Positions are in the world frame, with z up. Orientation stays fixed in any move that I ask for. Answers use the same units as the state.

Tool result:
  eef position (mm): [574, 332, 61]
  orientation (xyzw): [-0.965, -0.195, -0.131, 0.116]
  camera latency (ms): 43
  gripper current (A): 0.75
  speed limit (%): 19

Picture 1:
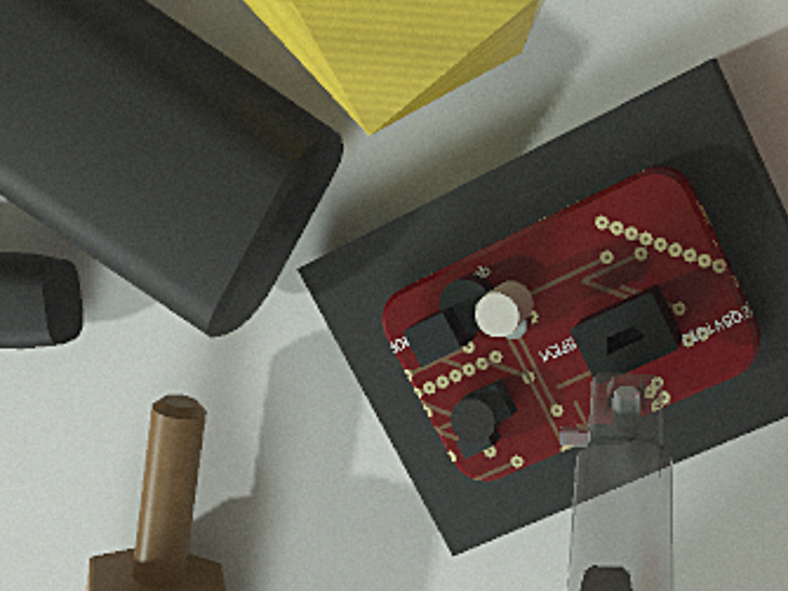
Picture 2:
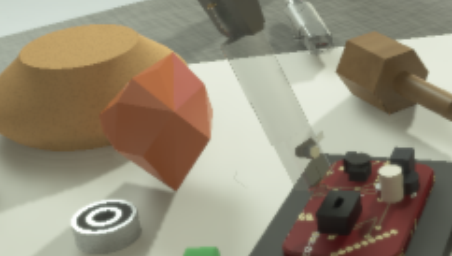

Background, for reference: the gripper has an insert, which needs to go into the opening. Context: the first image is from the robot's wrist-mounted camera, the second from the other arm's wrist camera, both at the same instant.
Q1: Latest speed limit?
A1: 19%

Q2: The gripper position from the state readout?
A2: [574, 332, 61]

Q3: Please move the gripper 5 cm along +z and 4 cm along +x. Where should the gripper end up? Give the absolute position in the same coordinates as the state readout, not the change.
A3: [614, 332, 111]
